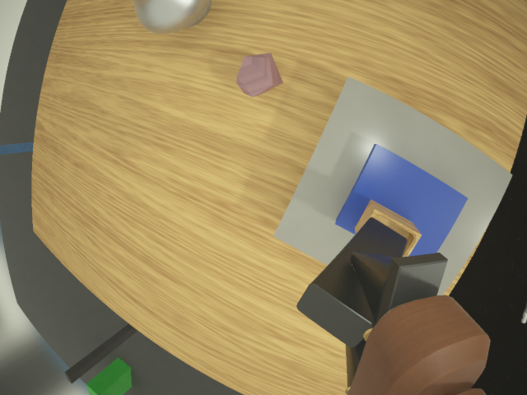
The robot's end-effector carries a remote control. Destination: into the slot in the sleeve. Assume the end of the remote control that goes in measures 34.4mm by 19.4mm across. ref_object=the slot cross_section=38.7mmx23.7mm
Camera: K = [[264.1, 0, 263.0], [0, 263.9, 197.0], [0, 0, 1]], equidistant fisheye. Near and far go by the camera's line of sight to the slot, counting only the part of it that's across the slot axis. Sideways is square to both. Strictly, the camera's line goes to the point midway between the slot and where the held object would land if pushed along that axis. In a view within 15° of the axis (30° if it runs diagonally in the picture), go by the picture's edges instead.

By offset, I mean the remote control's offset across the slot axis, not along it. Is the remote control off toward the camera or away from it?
toward
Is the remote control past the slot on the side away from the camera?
No
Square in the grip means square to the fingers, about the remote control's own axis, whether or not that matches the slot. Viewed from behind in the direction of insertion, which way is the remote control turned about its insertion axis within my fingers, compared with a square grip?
Clockwise
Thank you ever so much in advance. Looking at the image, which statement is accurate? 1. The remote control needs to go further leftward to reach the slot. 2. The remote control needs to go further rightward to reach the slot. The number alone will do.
2
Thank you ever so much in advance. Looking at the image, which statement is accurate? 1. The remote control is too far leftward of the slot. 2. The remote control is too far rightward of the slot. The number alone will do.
1
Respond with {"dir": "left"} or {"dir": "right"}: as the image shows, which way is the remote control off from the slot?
{"dir": "left"}
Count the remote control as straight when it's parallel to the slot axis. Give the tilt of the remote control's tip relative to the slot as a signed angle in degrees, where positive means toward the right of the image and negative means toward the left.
+18°
